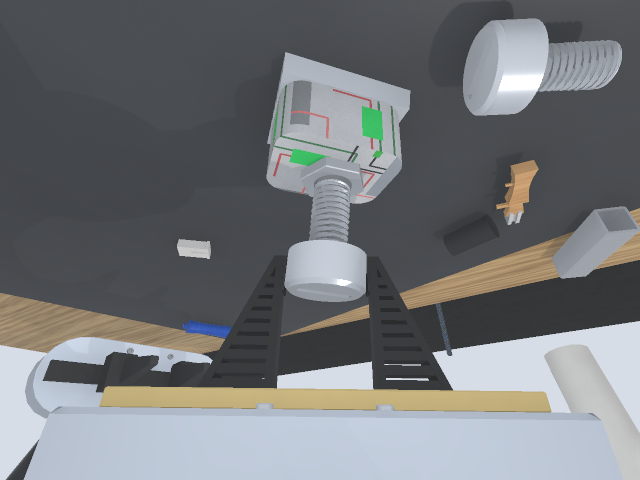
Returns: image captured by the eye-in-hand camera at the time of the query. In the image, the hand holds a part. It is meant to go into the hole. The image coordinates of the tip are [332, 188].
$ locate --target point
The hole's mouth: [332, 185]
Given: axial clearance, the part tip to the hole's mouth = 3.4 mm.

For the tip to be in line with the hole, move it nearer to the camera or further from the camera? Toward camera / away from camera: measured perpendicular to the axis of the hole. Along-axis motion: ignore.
further
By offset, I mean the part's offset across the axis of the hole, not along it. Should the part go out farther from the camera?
Yes
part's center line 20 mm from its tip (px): [329, 231]
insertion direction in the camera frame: [0.03, -0.93, 0.37]
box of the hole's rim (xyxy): [313, 174, 352, 195]
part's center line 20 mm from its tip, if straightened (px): [331, 231]
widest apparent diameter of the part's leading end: 34 px
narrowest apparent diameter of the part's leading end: 19 px
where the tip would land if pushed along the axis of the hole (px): [332, 181]
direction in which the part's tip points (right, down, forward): [0.07, -0.92, 0.38]
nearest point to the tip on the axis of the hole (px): [332, 192]
